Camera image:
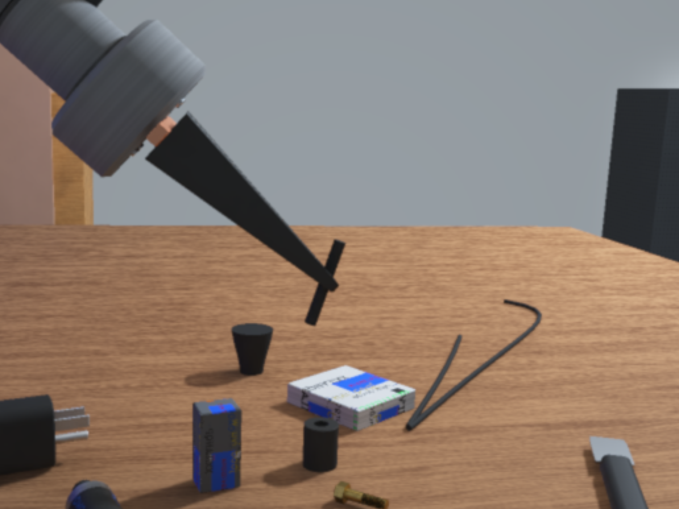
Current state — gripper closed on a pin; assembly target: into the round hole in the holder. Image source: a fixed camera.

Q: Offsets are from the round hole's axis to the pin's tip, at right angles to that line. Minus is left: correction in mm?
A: 8.2 mm

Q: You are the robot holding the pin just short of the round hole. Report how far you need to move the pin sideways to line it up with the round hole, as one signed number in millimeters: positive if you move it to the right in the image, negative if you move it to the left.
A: +8.2 mm

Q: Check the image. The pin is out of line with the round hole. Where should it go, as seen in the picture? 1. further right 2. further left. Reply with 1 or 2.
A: 1

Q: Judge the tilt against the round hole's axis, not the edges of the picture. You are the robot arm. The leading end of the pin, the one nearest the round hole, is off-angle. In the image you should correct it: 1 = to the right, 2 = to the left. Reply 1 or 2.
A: 1
